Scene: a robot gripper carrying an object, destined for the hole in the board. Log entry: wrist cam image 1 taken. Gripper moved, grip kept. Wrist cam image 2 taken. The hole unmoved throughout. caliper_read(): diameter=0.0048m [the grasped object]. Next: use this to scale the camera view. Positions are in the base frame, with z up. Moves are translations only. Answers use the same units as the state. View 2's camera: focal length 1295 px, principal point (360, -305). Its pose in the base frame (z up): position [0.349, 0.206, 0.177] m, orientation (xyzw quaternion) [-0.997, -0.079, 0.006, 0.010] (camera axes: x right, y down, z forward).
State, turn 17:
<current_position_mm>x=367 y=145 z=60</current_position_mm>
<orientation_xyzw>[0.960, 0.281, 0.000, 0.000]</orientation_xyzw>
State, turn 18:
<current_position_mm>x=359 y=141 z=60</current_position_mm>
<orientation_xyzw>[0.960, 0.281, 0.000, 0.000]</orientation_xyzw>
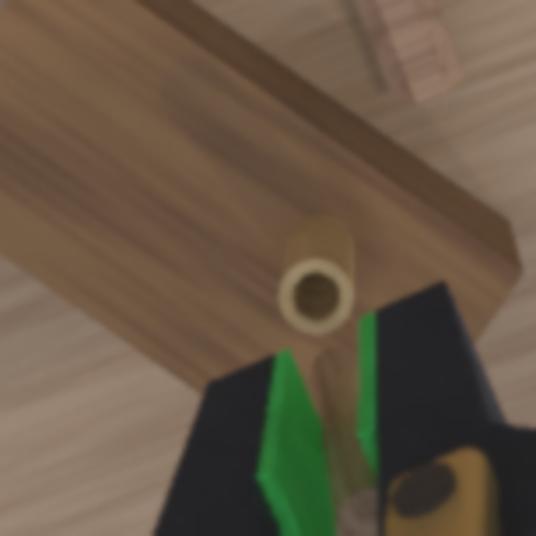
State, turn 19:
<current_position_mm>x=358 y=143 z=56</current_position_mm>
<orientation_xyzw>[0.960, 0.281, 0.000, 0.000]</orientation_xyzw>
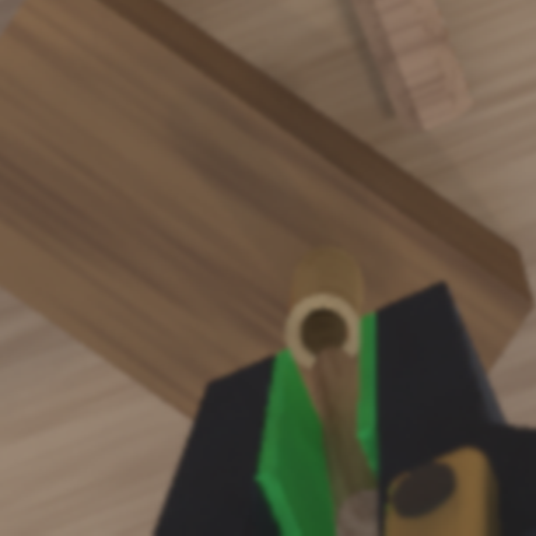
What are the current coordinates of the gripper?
x=358 y=143 z=56
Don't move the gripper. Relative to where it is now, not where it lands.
x=0 y=0 z=0
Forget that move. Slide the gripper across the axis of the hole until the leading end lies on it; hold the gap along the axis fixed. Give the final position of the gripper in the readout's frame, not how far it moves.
x=357 y=143 z=56
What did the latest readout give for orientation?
[0.960, 0.281, 0.000, 0.000]
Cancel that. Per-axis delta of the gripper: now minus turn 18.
x=-1 y=2 z=-4
